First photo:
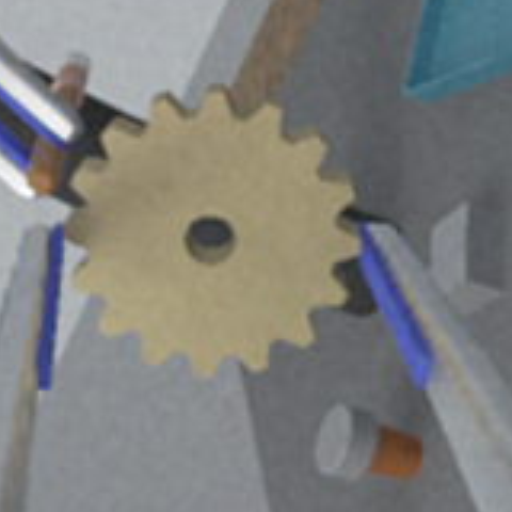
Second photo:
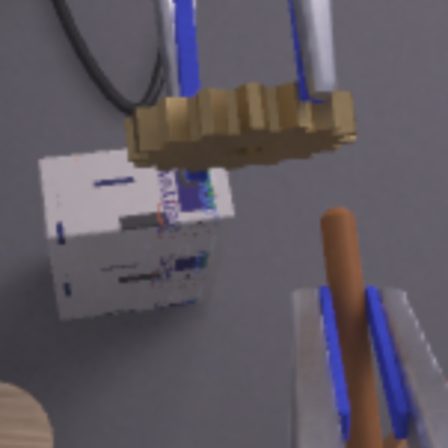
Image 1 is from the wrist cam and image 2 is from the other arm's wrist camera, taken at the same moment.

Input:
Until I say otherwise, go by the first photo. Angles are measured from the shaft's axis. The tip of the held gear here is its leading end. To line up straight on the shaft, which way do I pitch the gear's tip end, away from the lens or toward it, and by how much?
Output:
Toward the lens, 3°
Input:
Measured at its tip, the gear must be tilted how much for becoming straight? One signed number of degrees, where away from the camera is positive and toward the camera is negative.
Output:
-3°
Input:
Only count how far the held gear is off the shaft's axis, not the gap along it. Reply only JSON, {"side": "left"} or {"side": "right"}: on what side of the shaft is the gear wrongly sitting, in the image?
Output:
{"side": "right"}
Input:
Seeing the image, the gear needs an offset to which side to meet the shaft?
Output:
The left
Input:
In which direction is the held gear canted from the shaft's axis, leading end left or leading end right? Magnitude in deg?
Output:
right, 6 degrees
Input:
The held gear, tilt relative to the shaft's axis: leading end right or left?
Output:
right
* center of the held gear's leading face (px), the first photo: [212, 224]
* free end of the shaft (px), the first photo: [41, 182]
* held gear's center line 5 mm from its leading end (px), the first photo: [211, 235]
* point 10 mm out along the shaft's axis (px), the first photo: [34, 204]
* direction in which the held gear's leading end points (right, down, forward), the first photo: [0.11, -0.13, 0.99]
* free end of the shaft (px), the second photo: [336, 209]
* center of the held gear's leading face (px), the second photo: [243, 151]
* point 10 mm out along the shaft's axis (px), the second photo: [328, 147]
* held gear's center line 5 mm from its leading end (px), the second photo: [240, 123]
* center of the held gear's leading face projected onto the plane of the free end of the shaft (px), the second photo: [253, 247]
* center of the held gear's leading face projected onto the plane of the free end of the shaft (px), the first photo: [208, 185]
